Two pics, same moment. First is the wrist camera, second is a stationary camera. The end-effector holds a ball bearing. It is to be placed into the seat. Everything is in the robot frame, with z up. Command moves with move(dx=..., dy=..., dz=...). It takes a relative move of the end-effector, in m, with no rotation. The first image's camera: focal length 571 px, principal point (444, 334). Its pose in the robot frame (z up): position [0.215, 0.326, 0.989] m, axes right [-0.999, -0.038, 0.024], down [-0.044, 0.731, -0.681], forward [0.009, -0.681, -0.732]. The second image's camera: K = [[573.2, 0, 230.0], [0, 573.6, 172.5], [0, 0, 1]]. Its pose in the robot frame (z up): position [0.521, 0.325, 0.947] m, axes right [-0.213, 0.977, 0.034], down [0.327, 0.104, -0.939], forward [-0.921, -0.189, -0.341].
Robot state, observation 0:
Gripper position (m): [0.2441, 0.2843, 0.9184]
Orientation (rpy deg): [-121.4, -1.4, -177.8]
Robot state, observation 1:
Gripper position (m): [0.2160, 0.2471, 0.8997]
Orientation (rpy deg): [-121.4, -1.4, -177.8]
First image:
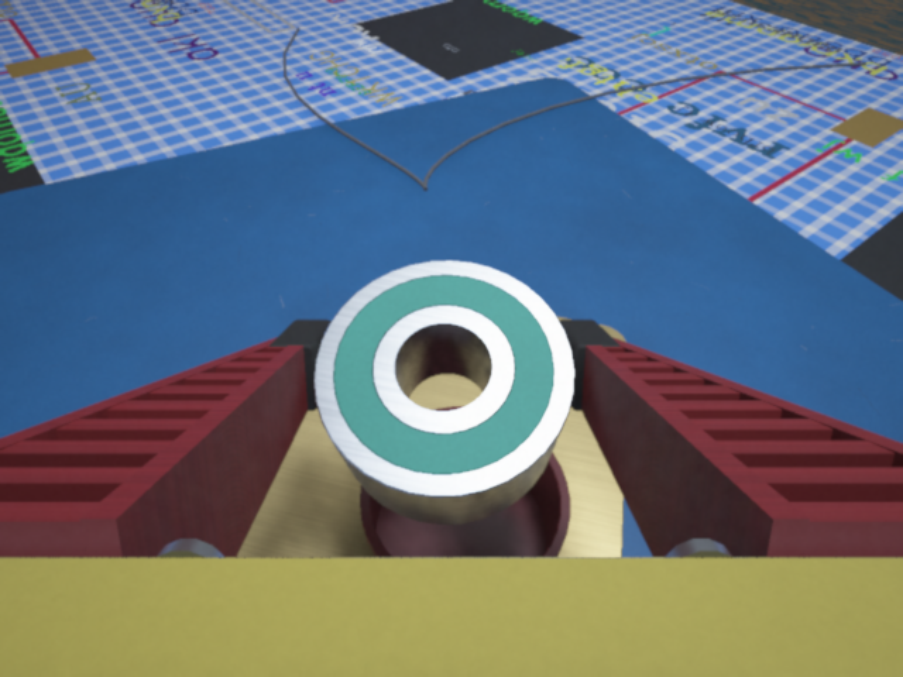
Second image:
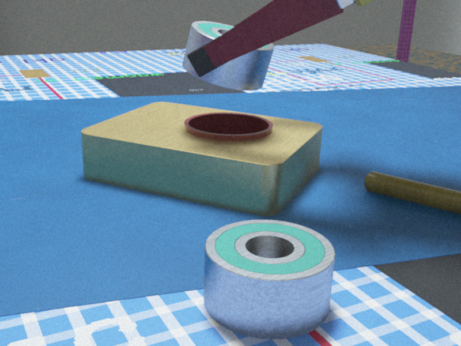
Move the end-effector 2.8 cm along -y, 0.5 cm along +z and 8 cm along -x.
move(dx=-0.0800, dy=-0.0280, dz=0.0050)
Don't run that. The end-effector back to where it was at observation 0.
move(dx=0.0281, dy=0.0372, dz=0.0187)
